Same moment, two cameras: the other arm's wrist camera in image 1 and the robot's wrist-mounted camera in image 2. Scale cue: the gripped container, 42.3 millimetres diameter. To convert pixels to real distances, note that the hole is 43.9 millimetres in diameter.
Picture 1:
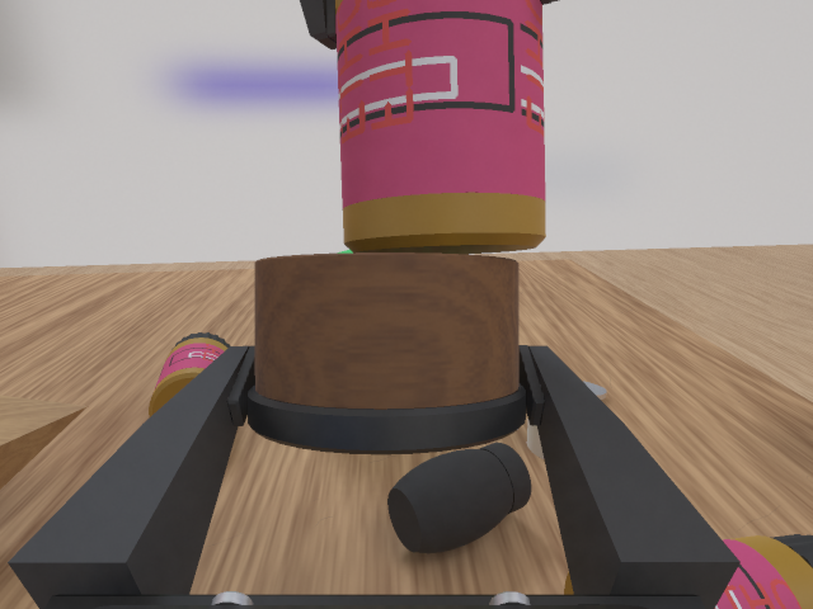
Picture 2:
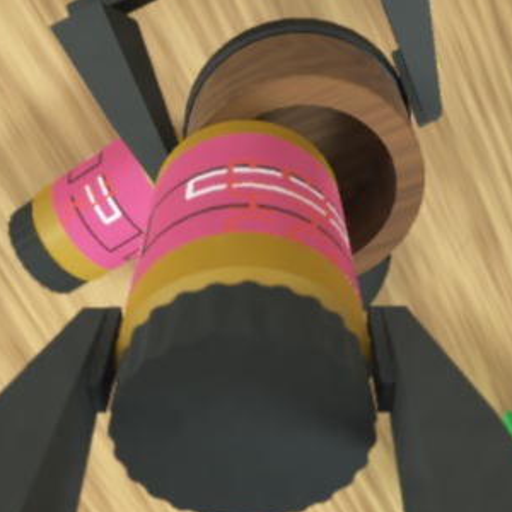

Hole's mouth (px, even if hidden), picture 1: (387, 263)
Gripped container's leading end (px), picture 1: (443, 251)
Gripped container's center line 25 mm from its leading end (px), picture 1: (440, 132)
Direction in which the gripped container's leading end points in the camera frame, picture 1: [0.03, 1.00, 0.05]
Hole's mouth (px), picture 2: (301, 193)
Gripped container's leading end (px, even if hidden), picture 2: (246, 202)
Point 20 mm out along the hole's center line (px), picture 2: (306, 242)
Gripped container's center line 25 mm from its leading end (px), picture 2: (245, 263)
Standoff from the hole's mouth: 2.3 mm
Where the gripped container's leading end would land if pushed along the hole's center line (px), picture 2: (246, 197)
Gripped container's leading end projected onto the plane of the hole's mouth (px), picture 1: (443, 261)
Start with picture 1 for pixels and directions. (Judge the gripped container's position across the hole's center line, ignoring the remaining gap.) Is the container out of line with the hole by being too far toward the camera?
Yes
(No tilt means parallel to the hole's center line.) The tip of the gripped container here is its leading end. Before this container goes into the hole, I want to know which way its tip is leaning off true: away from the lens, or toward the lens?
Away from the lens
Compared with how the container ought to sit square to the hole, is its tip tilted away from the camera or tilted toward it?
Away from the camera
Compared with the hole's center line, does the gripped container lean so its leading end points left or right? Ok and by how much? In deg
2° right
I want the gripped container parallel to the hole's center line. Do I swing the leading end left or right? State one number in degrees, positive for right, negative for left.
-2
